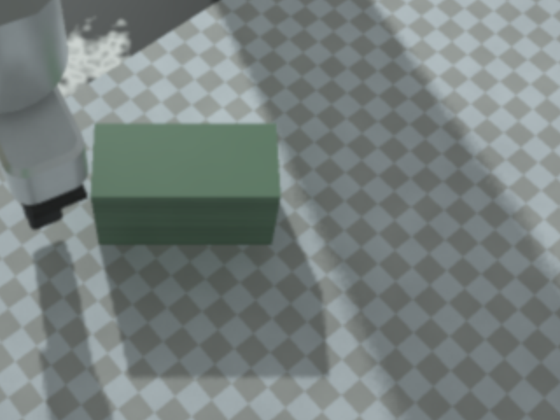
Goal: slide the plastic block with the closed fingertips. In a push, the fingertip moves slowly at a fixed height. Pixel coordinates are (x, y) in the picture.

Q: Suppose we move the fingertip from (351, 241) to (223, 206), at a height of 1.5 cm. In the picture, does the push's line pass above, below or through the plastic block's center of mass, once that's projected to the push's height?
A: Through it

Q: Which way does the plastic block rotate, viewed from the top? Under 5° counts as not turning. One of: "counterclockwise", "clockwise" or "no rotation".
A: no rotation
